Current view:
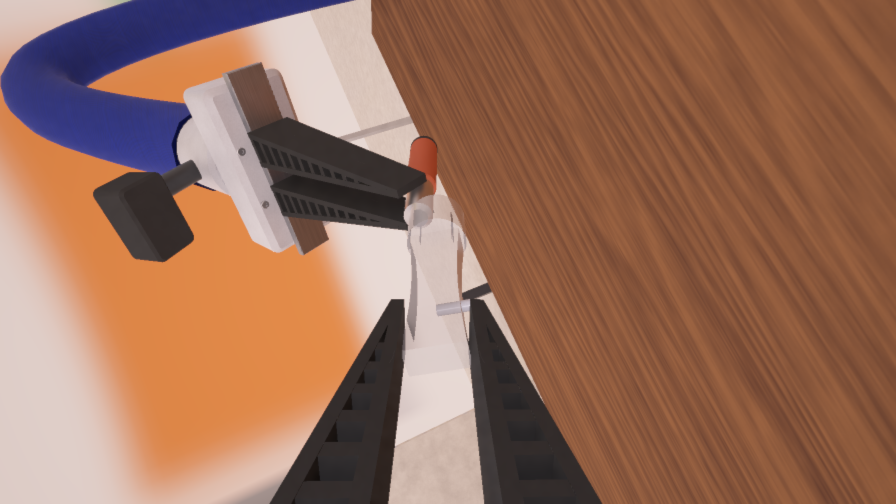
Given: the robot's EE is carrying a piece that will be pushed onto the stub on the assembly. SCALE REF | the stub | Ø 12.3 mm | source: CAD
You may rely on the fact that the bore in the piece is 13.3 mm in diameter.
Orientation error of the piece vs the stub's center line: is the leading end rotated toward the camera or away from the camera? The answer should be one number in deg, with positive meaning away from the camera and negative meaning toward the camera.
-3
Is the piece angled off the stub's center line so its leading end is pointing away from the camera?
No
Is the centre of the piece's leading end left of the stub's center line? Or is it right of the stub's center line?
Right
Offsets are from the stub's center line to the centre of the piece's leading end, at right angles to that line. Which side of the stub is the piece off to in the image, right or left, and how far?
Right, 7.6 mm
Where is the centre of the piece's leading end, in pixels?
(436, 218)
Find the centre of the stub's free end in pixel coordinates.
(418, 218)
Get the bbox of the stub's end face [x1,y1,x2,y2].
[408, 209, 428, 226]
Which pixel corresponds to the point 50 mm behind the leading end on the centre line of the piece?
(436, 299)
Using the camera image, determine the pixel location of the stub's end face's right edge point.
(428, 218)
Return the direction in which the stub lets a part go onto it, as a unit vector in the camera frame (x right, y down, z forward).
[-0.01, -0.54, 0.84]
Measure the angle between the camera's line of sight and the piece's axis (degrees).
32 degrees
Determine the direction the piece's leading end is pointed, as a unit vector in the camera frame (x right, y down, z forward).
[-0.02, -0.58, 0.81]
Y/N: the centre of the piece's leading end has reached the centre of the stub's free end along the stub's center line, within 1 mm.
Yes
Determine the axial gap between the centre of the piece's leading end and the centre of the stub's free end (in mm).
0.9 mm
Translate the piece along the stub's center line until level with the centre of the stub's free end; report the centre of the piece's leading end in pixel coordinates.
(436, 217)
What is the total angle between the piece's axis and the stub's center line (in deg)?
3 degrees
